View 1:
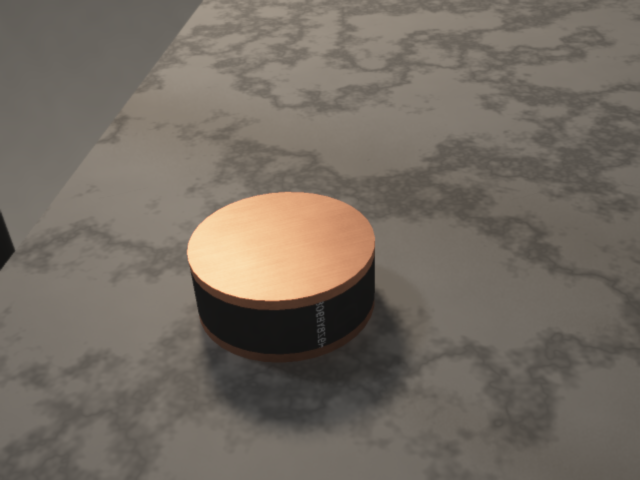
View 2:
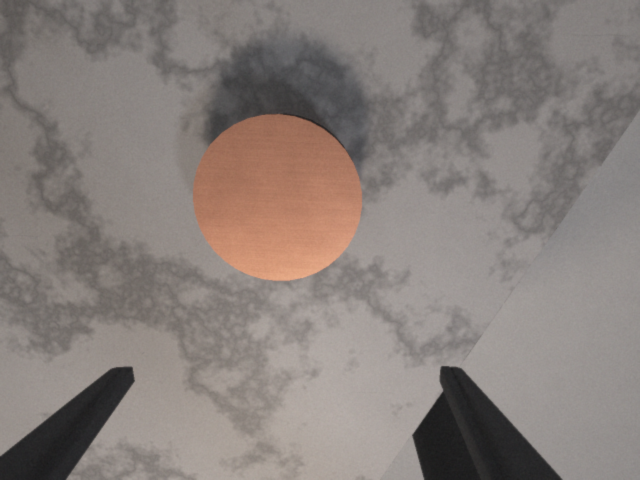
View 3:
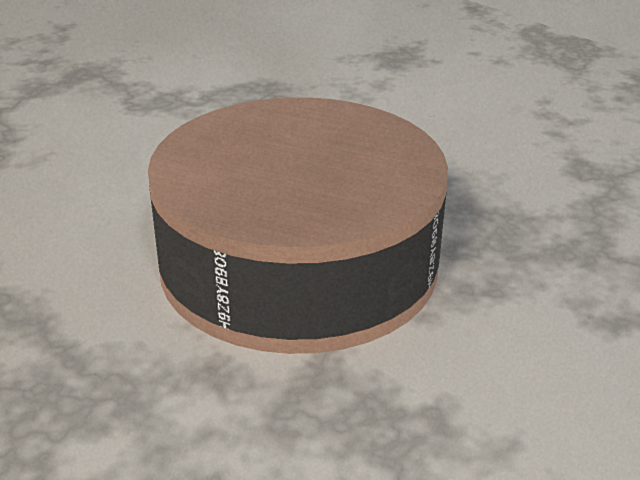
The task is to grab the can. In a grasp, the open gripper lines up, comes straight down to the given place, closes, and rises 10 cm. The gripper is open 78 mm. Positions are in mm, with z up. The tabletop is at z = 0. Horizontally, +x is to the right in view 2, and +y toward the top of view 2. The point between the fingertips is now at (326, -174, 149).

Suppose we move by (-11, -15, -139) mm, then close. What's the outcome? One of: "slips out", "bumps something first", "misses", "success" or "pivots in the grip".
slips out

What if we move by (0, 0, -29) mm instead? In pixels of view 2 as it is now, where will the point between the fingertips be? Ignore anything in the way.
(294, 318)

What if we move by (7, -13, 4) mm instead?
(312, 426)
